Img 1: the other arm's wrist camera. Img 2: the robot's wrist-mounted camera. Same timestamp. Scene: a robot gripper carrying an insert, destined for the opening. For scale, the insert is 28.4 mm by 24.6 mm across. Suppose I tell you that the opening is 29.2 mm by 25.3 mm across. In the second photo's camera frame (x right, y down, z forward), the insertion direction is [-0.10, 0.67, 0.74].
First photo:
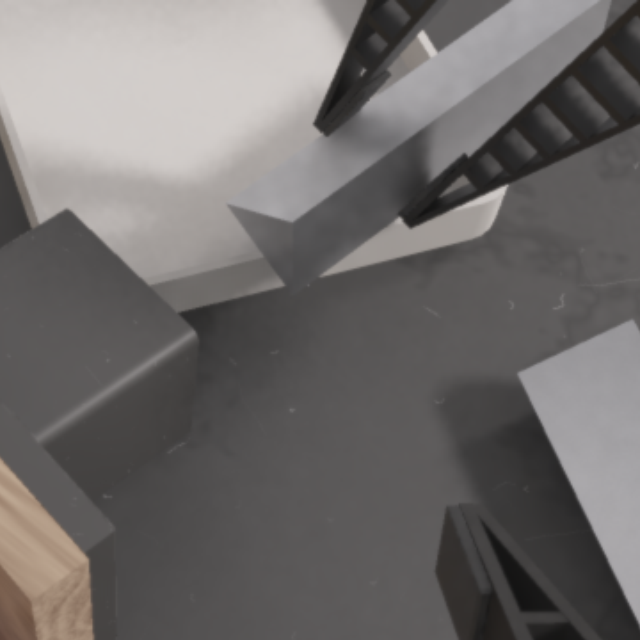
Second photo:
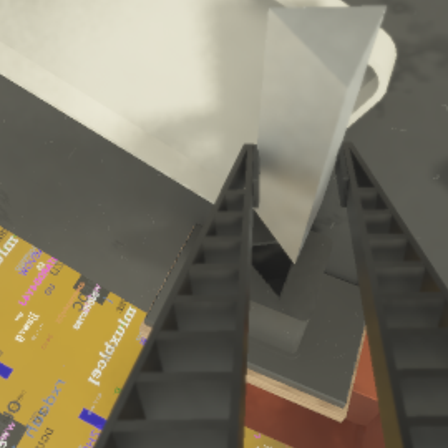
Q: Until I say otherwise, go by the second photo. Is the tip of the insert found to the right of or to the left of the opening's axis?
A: Right
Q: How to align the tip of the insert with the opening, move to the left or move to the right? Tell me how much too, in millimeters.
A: Left, 3.6 mm
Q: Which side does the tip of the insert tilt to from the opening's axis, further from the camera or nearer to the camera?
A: Further
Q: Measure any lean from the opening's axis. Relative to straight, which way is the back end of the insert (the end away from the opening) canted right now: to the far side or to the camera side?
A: Camera side
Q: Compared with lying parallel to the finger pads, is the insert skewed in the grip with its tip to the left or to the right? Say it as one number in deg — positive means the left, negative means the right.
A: +4.8
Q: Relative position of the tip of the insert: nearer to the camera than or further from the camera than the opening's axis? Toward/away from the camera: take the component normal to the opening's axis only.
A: Nearer
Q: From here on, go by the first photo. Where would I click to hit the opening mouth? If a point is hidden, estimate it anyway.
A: (128, 323)
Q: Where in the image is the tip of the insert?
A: (269, 241)
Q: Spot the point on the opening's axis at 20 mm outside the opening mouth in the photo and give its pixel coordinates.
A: (193, 280)
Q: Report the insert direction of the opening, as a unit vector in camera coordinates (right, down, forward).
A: [-0.78, 0.54, -0.32]
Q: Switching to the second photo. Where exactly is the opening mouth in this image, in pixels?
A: (273, 260)
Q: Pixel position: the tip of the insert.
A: (289, 223)
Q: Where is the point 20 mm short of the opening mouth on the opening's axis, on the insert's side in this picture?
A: (277, 238)
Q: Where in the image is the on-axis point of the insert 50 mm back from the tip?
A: (304, 158)
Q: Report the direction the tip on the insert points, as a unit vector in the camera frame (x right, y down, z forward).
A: [-0.08, 0.59, 0.81]
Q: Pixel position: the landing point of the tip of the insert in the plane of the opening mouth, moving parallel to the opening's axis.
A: (279, 268)
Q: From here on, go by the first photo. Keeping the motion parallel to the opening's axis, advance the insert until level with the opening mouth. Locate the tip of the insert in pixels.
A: (140, 327)
